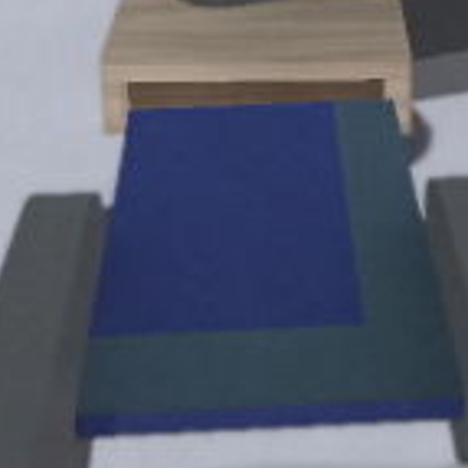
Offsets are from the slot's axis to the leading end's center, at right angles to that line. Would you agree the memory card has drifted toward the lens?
Yes

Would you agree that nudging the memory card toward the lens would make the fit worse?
Yes

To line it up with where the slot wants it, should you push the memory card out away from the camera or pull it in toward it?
Push out

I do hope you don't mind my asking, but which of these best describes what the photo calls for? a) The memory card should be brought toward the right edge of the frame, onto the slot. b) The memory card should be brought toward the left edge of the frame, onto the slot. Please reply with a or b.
b

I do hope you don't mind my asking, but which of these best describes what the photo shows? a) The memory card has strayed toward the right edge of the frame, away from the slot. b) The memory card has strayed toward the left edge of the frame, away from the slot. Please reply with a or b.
a

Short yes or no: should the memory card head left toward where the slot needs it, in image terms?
Yes

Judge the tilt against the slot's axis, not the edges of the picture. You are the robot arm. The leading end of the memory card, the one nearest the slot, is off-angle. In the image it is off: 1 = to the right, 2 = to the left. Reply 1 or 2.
2

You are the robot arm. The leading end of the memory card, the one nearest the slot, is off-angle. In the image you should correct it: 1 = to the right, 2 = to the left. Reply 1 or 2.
1

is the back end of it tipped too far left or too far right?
right
